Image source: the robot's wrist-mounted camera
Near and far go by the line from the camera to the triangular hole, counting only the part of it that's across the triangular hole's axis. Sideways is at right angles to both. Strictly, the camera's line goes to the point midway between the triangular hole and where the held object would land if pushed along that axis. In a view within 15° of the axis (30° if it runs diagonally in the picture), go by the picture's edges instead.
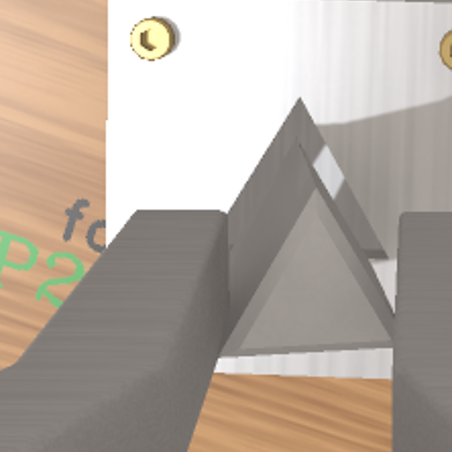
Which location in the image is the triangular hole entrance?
[297, 203]
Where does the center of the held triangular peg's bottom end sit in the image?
[295, 223]
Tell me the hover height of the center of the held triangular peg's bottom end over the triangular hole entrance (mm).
1
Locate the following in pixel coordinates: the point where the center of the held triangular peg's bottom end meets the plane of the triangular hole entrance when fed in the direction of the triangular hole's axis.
[297, 220]
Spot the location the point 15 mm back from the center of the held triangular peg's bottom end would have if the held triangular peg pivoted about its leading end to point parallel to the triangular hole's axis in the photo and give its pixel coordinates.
[276, 264]
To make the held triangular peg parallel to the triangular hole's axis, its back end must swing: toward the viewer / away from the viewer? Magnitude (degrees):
6.8 degrees away
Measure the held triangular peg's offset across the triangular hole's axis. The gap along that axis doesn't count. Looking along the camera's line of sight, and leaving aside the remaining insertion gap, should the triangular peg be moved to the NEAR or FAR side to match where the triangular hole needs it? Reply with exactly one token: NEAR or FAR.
NEAR
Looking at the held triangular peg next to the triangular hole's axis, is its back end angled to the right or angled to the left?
Right
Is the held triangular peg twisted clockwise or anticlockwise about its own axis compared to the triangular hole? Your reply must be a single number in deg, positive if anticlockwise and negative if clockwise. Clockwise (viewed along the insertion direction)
1.2
